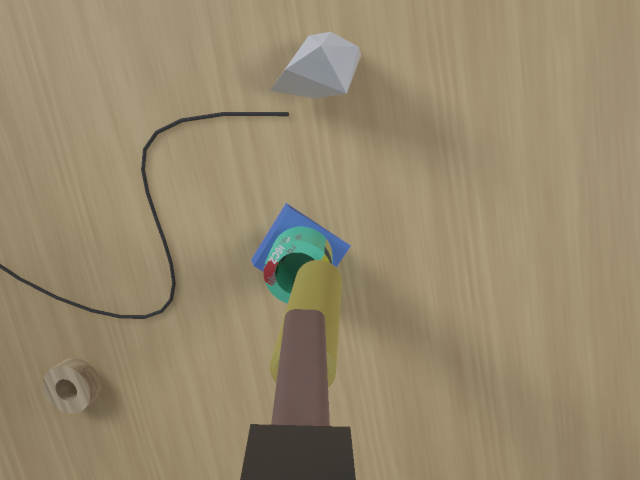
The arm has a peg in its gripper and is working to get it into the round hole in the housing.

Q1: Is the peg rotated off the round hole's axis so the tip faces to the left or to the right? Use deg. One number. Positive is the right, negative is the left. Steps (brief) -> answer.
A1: Tip at (319, 279)
20 mm back along its center line: (315, 298)
If it were straight, that would be at (317, 295)
The difference has a component of 1.4 px to the left
At about 2.16 px/mm, that's 1.4 / 2.16 = 0.6 mm
Its tail end leans asin(0.6 / 20) = 2° that way, so its tip points to the right
Answer: 2

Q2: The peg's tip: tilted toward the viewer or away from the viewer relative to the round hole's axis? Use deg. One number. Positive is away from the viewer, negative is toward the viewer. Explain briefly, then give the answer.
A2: If it were straight, the peg would be seen about 22° from end-on
It's seen about 27° from end-on
Its tail end leans 27 - 22 = 5° away from the viewer, so its tip points toward the viewer
Answer: -5

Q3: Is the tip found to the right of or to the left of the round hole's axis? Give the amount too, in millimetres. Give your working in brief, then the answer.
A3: Tip at (319, 279), round hole at (297, 274)
Gap along the axis ≈ 5.0 mm
Pushed straight in, it lands at (319, 275)
Its miss has a component of 21.9 px to the right
Scale that way ≈ 1.93 px/mm
Offset = 21.9 / 1.93 = 11.3 mm
Answer: Right, 11.3 mm
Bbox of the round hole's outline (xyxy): [275, 252, 320, 295]
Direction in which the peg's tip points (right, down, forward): [0.08, -0.36, 0.93]
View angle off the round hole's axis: 22°
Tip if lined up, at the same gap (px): (296, 277)
